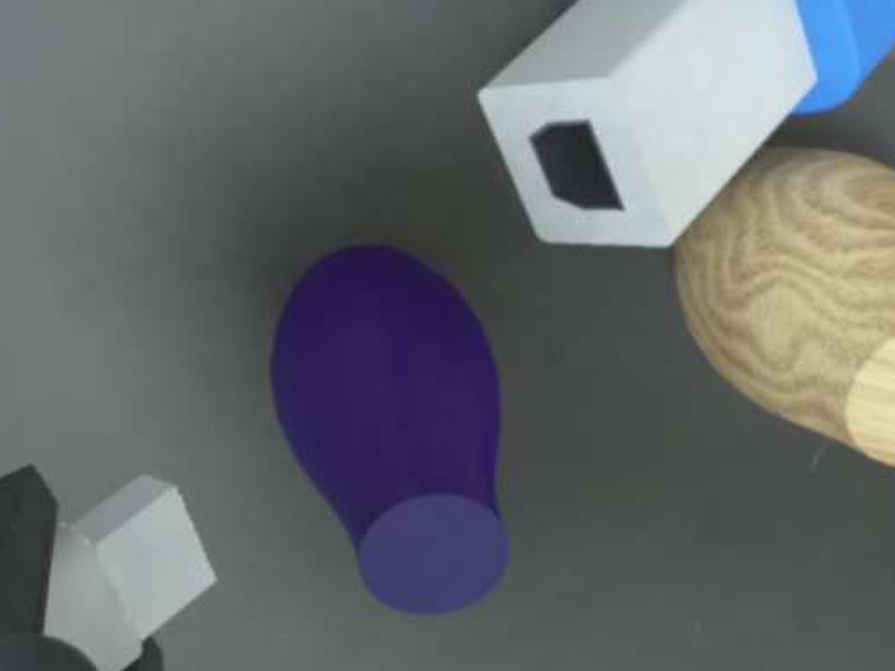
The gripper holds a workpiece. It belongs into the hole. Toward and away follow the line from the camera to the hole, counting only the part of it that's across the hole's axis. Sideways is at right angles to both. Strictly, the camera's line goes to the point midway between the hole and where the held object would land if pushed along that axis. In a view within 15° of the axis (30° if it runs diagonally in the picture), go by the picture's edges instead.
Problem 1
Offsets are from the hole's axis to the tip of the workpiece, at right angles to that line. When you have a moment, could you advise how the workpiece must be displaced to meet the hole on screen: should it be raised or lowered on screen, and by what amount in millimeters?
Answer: Lowered, 4 mm
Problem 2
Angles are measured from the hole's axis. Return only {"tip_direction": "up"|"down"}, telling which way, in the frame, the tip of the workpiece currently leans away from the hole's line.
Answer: {"tip_direction": "down"}
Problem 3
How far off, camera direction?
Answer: 7 mm too close to the camera.
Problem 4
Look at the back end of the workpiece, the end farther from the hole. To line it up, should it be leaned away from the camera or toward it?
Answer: Away
